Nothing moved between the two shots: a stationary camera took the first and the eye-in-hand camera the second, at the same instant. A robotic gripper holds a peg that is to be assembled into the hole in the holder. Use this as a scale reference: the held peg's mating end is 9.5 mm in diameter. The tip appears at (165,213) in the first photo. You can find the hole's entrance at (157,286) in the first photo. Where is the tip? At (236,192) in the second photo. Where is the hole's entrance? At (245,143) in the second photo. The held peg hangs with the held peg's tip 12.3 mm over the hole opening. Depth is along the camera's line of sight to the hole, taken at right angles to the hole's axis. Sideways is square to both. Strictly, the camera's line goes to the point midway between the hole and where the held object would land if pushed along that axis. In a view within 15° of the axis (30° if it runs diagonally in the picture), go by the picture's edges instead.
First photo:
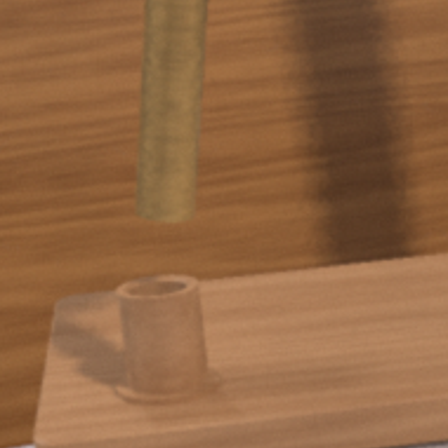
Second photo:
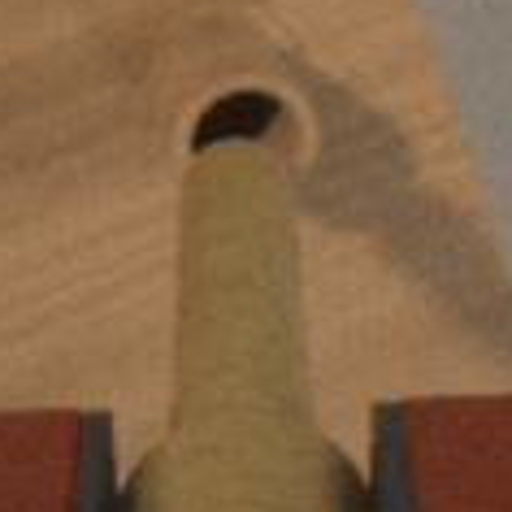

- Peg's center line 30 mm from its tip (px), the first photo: (175,23)
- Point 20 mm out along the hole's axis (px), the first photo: (142,165)
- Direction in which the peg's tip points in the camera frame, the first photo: [-0.09, 0.92, 0.37]
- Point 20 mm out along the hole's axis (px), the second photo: (293,236)
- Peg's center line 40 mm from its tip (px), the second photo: (243,452)
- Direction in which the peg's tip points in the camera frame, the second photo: [0.02, -0.51, 0.86]
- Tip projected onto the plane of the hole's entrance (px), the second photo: (211,138)
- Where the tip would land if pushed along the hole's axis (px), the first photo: (174,287)
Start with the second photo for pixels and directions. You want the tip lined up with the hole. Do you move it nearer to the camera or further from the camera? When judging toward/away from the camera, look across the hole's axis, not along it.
Further
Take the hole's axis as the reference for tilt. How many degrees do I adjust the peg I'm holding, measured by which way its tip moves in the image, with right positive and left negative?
-9°
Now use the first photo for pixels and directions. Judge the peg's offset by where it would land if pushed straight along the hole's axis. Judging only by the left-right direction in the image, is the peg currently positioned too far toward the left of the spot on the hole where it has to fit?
No
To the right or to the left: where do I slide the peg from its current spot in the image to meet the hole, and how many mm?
To the left, 2.6 mm
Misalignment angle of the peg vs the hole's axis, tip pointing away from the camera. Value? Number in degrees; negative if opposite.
3
